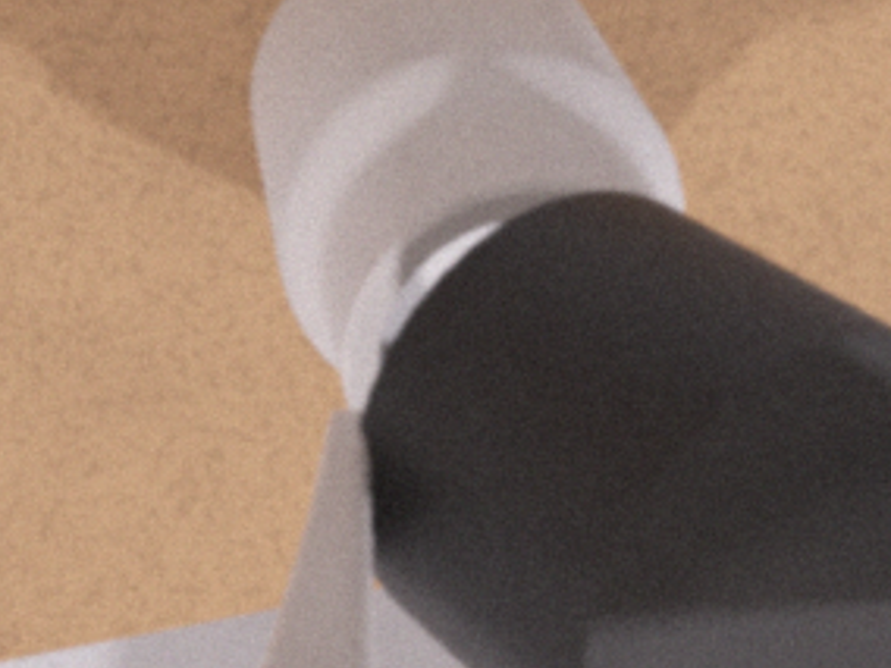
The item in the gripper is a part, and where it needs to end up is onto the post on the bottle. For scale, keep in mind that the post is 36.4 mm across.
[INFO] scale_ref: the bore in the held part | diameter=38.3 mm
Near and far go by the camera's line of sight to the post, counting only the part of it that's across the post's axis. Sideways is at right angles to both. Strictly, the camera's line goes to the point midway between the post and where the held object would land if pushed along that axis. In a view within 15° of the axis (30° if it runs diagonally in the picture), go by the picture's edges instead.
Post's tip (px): (531, 357)
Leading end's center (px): (551, 414)
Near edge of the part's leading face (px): (492, 226)
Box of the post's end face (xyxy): [350, 191, 710, 513]
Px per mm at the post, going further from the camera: 9.1
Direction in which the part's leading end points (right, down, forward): [-0.53, -0.27, 0.81]
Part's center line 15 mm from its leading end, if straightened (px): (591, 515)
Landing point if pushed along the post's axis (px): (508, 304)

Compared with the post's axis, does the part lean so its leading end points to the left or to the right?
Left

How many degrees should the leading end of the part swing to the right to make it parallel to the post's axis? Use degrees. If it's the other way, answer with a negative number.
24

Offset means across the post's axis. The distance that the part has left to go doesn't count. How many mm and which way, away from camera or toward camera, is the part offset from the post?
6.3 mm toward the camera.

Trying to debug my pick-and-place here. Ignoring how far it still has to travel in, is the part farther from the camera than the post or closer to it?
Closer
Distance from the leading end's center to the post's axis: 6.3 mm
